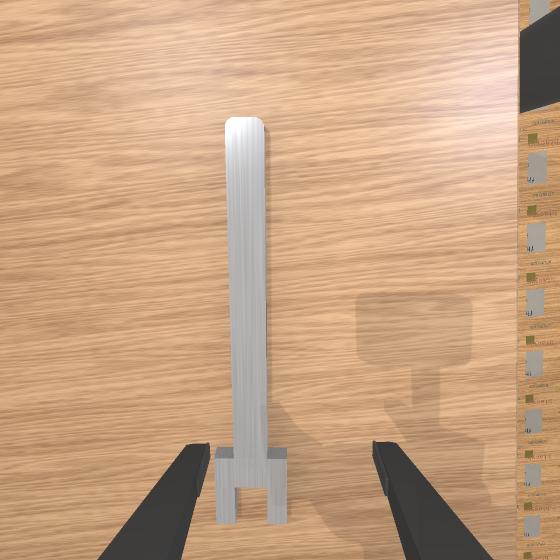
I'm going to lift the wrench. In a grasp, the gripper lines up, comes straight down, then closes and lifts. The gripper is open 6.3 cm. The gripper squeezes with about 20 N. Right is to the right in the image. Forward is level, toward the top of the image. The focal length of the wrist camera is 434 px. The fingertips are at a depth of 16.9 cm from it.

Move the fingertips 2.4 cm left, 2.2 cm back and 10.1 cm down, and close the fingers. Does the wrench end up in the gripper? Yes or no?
Yes

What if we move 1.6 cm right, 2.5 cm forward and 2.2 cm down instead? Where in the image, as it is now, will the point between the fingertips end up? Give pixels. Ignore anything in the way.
(328, 366)

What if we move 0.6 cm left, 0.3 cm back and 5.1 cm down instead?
(278, 394)

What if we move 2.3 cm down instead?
(290, 418)

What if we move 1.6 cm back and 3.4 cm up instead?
(291, 556)

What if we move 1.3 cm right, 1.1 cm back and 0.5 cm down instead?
(322, 464)

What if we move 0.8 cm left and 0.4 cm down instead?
(270, 442)

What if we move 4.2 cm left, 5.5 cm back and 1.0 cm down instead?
(194, 546)

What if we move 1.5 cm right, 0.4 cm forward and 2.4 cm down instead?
(323, 408)
